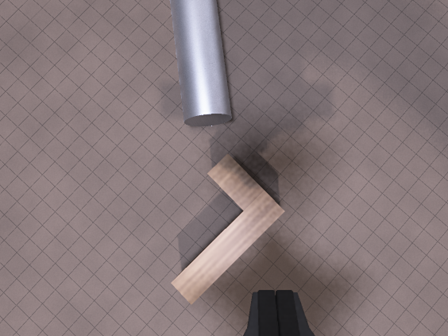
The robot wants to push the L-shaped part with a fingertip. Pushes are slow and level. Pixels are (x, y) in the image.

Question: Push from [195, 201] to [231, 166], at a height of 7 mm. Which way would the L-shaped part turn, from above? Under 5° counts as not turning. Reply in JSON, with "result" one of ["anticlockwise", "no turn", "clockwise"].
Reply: {"result": "clockwise"}
